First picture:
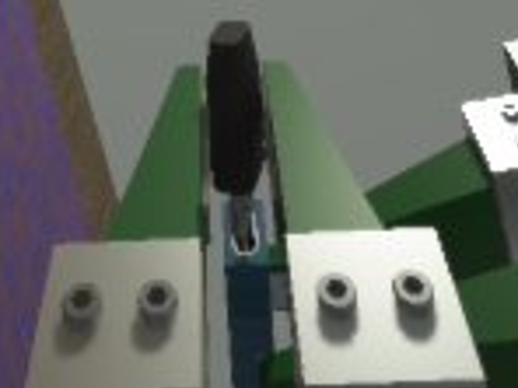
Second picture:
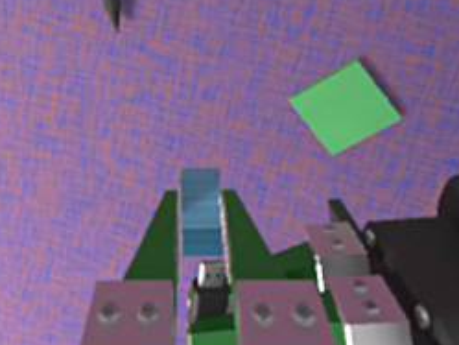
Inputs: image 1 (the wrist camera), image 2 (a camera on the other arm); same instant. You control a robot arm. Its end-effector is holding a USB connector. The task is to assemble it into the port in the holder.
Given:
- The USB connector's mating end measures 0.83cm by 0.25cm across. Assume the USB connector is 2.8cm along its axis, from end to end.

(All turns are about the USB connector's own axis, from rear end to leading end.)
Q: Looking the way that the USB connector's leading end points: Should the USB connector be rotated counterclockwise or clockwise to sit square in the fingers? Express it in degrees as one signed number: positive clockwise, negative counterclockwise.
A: -15

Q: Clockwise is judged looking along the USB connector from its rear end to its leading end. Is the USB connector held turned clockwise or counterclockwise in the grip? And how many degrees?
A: Clockwise, 15 deg

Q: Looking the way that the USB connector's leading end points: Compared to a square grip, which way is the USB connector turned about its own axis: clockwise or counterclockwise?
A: Clockwise
